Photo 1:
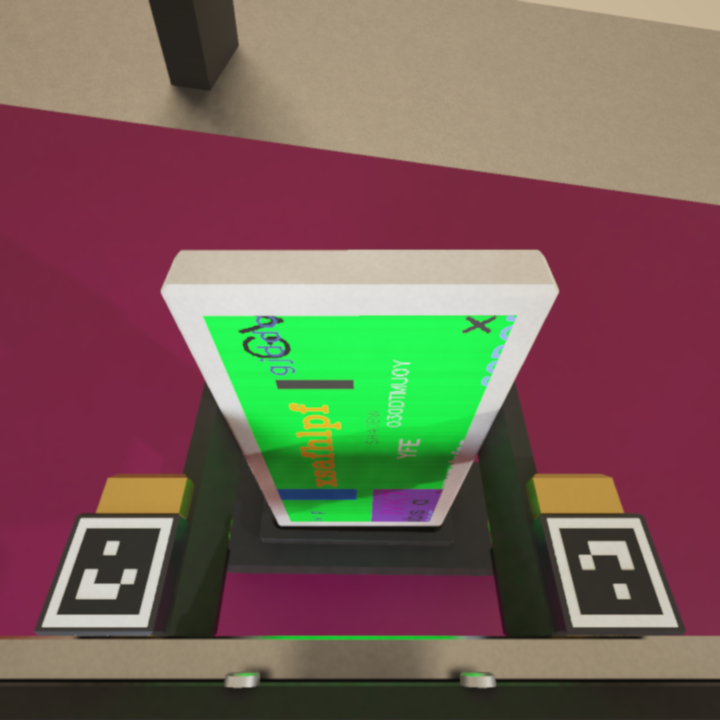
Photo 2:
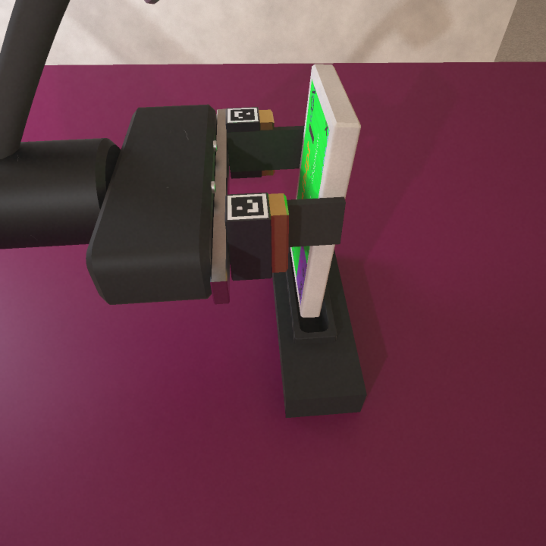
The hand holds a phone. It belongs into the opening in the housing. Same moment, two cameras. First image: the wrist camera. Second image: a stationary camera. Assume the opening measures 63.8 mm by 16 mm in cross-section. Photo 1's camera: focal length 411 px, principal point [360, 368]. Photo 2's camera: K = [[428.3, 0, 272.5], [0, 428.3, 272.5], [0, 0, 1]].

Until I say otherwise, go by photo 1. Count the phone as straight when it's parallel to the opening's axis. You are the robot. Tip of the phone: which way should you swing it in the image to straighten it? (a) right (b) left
b

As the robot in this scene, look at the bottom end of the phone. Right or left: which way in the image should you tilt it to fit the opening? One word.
left

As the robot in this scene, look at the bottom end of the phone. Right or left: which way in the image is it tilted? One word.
right

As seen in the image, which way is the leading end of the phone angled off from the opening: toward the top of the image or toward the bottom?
bottom

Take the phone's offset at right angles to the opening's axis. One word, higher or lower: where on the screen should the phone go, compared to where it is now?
higher

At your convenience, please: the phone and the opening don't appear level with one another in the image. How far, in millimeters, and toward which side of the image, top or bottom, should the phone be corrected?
Toward the top, 3 mm
